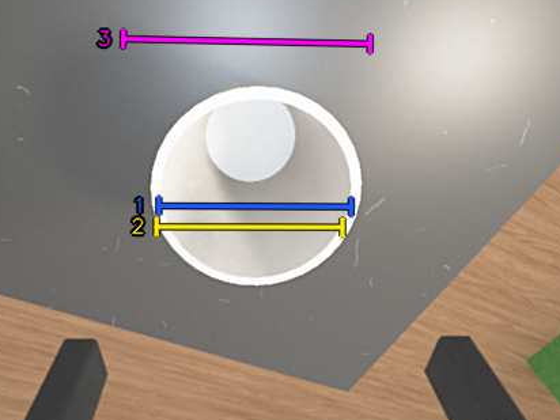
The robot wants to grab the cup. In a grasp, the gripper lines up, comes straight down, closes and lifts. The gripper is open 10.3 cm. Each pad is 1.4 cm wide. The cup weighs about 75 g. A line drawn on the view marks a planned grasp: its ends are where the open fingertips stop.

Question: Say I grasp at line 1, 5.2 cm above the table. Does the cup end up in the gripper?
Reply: Yes.
